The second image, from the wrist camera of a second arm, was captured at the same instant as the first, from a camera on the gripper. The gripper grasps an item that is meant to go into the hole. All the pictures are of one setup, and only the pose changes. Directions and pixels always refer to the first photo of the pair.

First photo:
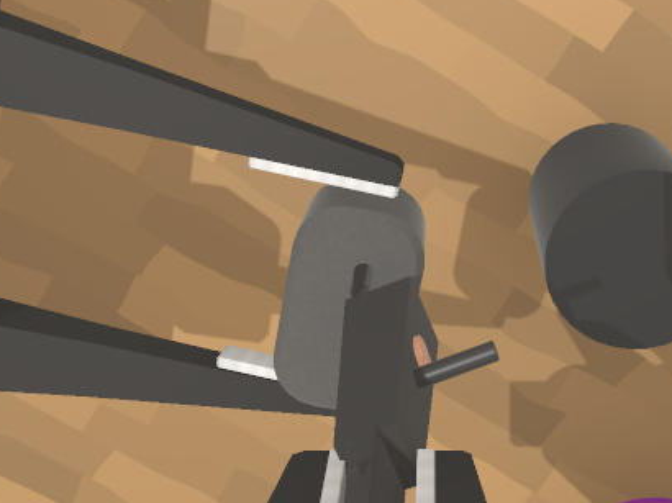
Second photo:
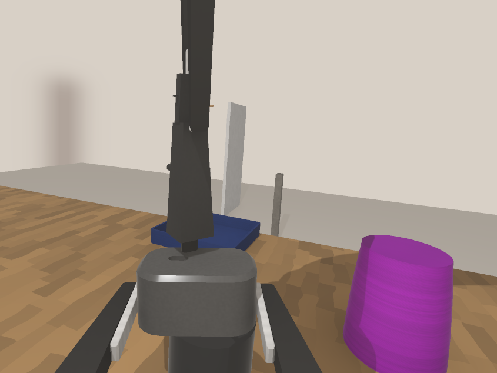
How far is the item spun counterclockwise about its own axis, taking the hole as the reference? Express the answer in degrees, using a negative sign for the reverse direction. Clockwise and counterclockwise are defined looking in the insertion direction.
32
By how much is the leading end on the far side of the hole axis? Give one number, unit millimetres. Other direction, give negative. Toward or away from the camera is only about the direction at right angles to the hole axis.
3.1
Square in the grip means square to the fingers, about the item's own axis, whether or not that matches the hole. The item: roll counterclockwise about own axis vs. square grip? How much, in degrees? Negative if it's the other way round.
21
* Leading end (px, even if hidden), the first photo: [393, 306]
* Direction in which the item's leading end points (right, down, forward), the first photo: [-0.02, -0.20, 0.98]

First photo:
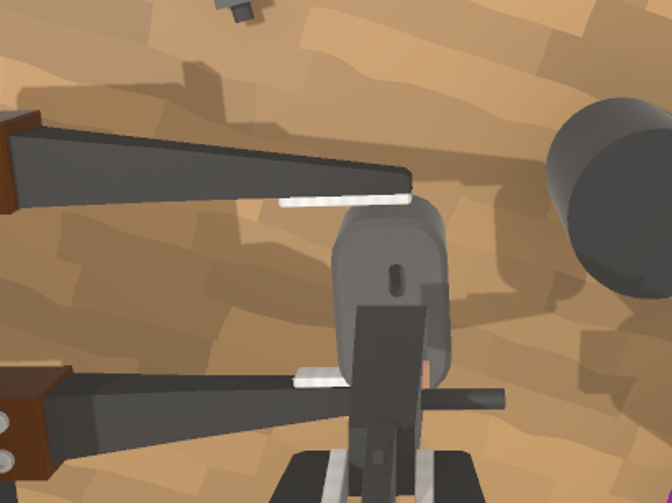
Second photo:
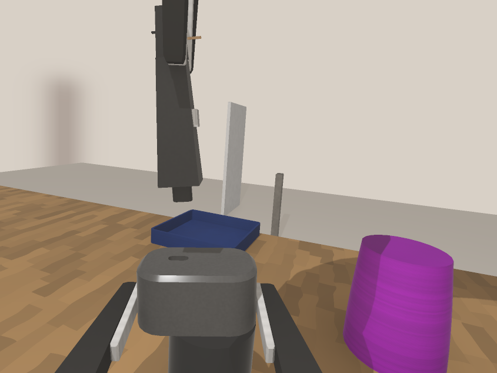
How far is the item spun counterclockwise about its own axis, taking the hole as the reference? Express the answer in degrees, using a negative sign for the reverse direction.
-3
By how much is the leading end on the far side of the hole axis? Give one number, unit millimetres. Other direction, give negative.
1.4
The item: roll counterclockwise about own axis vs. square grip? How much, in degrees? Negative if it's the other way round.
0
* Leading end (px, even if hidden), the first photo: [393, 330]
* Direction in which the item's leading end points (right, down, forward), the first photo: [-0.03, -0.10, 0.99]

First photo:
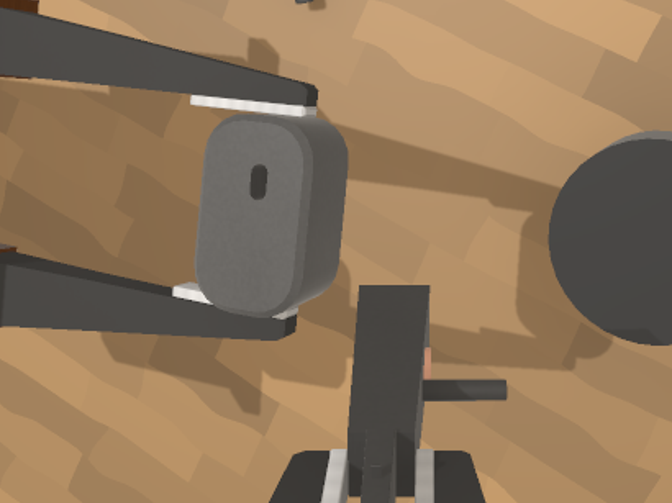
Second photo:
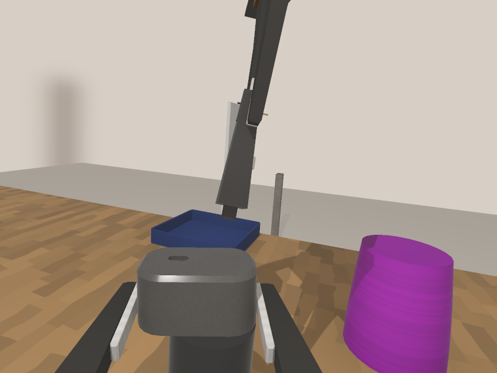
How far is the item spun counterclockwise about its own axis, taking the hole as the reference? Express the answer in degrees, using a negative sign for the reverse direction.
4
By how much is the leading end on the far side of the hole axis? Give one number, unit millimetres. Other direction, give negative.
-17.8
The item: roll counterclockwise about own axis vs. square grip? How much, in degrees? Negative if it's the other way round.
0
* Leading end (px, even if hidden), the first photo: [396, 306]
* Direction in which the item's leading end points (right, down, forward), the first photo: [-0.02, -0.20, 0.98]

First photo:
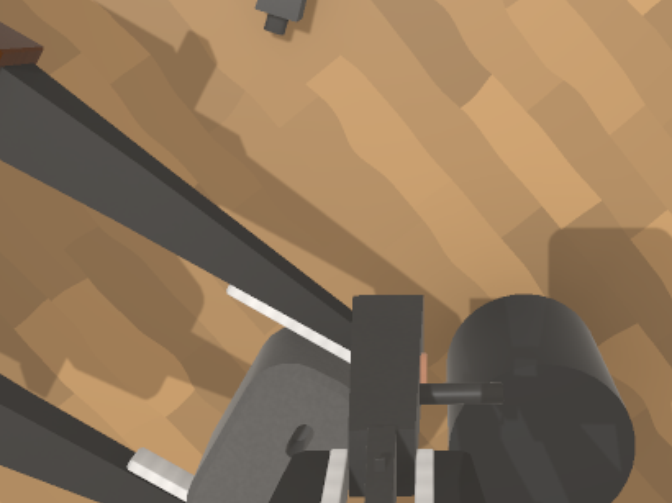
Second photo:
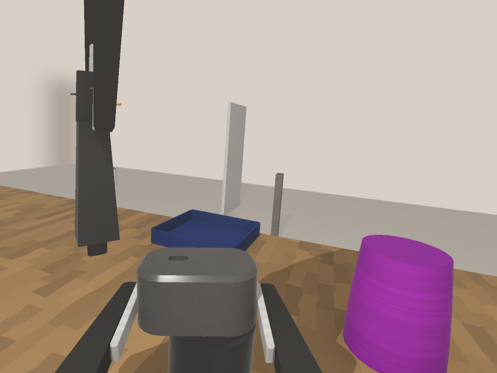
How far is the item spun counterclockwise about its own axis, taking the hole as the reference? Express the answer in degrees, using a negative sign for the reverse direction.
30
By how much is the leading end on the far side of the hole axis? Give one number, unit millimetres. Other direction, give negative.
-22.0
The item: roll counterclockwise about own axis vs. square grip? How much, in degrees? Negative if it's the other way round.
0
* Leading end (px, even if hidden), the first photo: [389, 317]
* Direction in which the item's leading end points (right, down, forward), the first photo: [-0.05, -0.15, 0.99]

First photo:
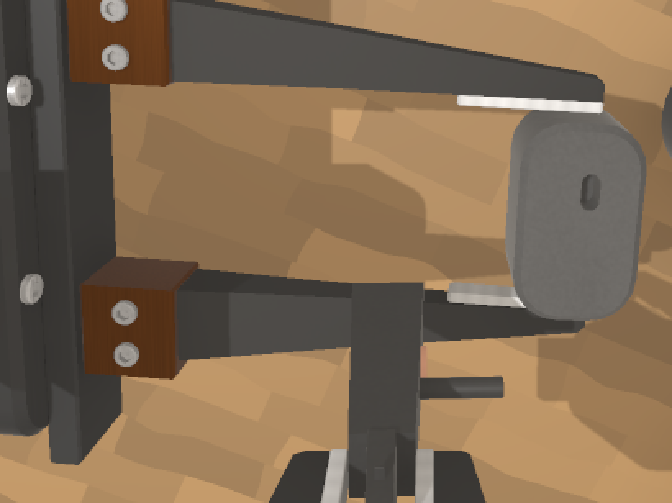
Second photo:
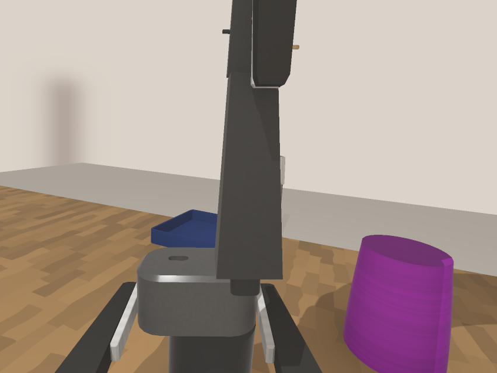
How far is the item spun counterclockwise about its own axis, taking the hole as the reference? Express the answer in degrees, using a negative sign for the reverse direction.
2
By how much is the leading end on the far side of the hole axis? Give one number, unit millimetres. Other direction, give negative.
8.4
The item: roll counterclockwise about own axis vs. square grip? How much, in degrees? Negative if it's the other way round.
0
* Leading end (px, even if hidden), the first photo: [388, 303]
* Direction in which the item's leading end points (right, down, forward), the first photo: [-0.05, -0.22, 0.98]

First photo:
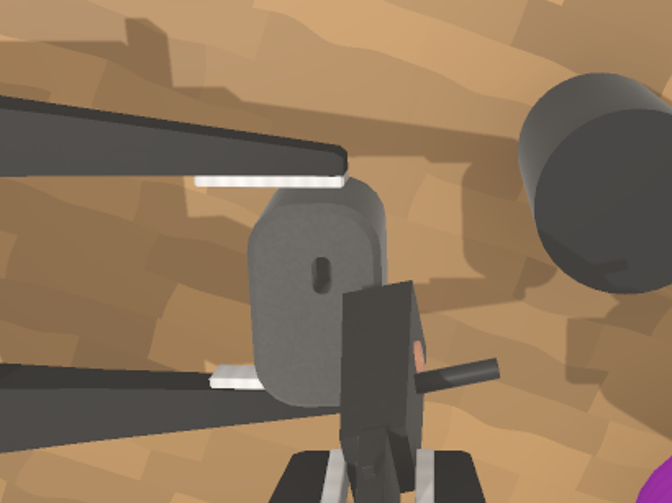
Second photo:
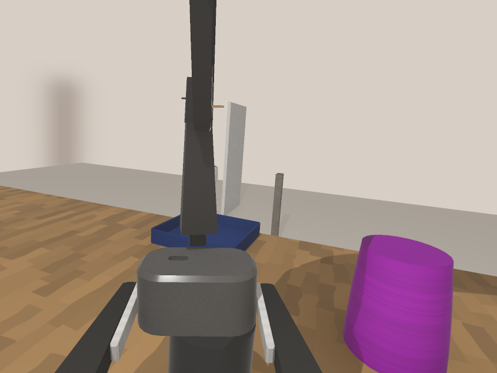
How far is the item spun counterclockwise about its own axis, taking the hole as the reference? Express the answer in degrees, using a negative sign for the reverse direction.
10
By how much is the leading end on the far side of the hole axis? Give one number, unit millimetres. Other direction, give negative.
2.8
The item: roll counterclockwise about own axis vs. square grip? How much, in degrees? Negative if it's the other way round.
11
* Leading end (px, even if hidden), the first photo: [385, 306]
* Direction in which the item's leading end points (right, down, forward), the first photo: [-0.06, -0.20, 0.98]
